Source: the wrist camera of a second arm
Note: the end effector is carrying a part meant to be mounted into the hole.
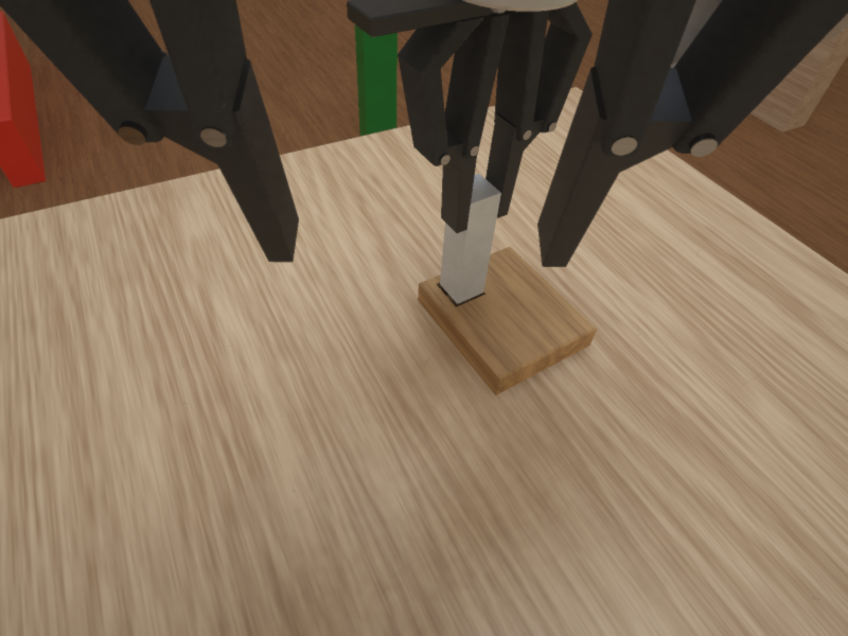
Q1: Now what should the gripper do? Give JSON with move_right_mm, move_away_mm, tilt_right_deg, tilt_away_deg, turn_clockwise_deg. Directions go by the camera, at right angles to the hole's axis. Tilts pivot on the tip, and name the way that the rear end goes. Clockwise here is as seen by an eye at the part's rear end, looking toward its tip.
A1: {"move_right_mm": -0.4, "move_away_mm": -0.4, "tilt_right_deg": 0, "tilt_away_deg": 0, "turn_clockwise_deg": 0}
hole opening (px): (460,288)
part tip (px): (461,288)
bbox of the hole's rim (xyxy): [435, 271, 485, 306]
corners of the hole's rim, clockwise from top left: (435,283), (465,271), (485,293), (455,306)
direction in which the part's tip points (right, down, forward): [-0.04, 0.66, 0.75]

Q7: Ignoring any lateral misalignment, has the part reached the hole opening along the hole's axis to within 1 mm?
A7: yes
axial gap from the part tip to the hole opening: 0.2 mm
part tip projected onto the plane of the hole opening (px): (461,288)
